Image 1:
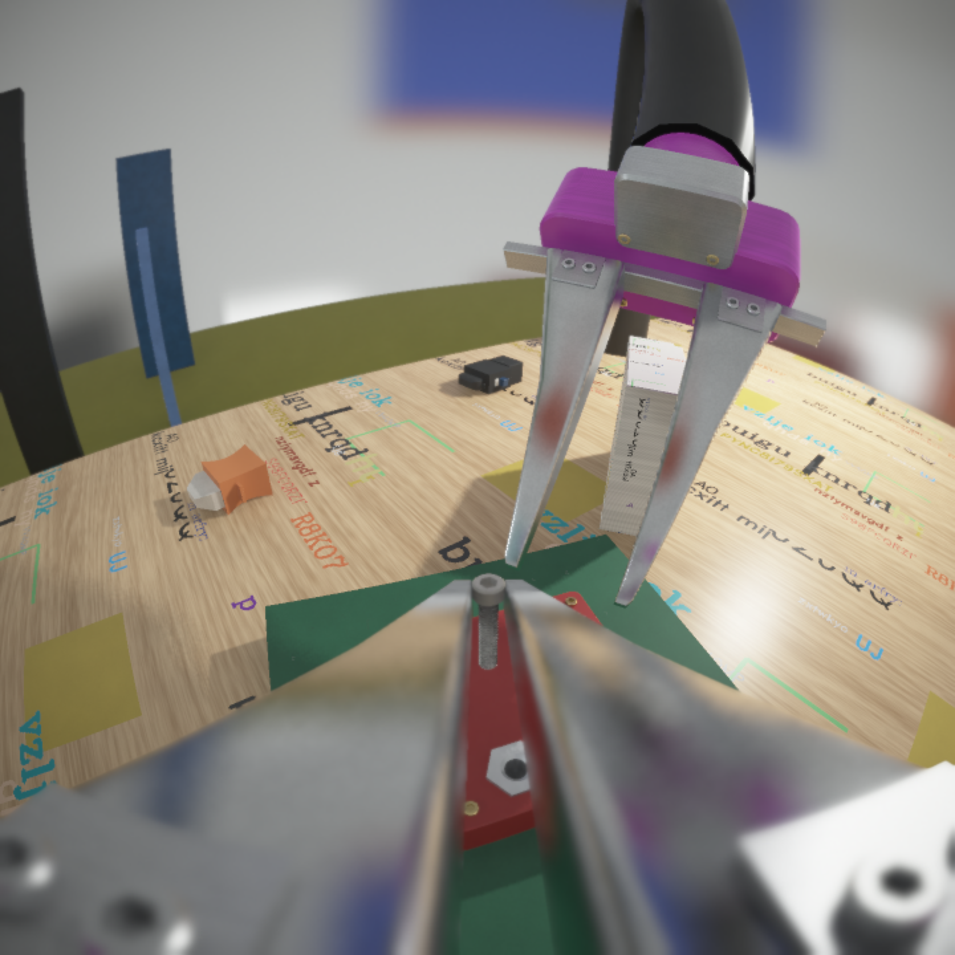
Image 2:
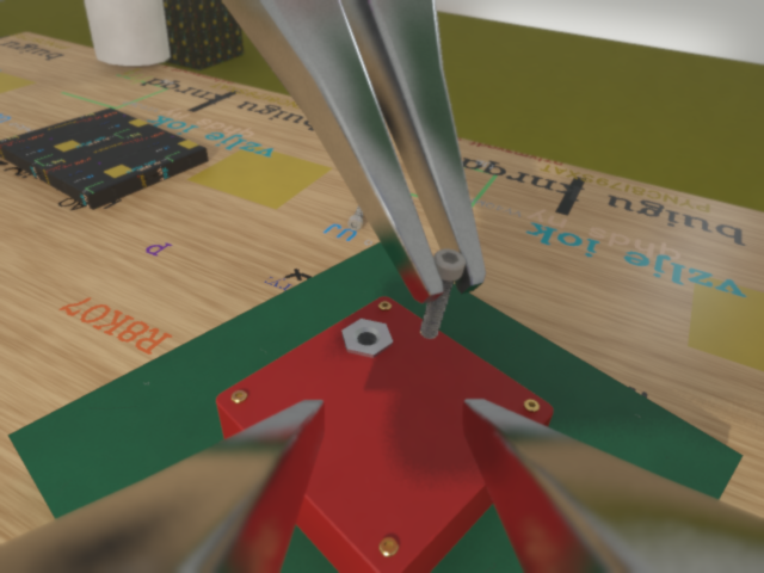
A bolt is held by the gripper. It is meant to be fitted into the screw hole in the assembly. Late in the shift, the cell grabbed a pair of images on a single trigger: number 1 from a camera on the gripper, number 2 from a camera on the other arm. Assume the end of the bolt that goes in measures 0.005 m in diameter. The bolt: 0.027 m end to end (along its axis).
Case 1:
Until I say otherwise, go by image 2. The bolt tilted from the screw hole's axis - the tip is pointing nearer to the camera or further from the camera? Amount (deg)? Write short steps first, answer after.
Tip at (428, 332)
20 mm back along its center line: (443, 279)
If it were straight, that would be at (436, 274)
The difference has a component of 4.2 px nearer to the camera
At about 2.4 px/mm, that's 4.2 / 2.4 = 1.8 mm
Its top leans asin(1.8 / 20) = 5° that way, so its tip points further from the camera
So: Further, 5 deg

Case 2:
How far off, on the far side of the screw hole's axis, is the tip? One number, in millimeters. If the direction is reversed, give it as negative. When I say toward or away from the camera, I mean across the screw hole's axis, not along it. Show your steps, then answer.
Image 2: tip at (428, 332), screw hole at (367, 336)
Image 1: tip at (487, 663), screw hole at (516, 767)
Let g be the gap along the axis, d the offset away from image 2's camera, and s the offset to the right in image 2
s ≈ 18.0 mm
In image 2 it looks 1.7 mm out along the axis: 0.72 g + 0.69 d - 0.05 s = 1.7
In image 1 it looks 25.6 mm out along the axis: 0.43 g - 0.87 d + 0.25 s = 25.6
Solving: g = 18.2 mm, d = -15.2 mm
So: -15.2

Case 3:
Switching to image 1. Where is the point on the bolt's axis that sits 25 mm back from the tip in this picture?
(488, 590)

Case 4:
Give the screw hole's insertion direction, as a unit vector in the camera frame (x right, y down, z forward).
[-0.03, 0.85, 0.53]

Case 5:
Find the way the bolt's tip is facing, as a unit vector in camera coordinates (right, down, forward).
[0.01, 0.90, 0.43]

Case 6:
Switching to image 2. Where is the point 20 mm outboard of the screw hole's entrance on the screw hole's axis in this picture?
(369, 287)

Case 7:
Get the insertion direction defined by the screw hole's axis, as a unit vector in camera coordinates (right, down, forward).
[-0.05, 0.78, 0.62]

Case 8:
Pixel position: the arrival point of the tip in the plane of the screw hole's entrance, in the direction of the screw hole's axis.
(422, 377)

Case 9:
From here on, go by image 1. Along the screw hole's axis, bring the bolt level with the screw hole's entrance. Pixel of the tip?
(485, 699)

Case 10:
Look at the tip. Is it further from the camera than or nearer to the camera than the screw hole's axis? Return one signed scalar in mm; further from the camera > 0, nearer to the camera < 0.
+20.9
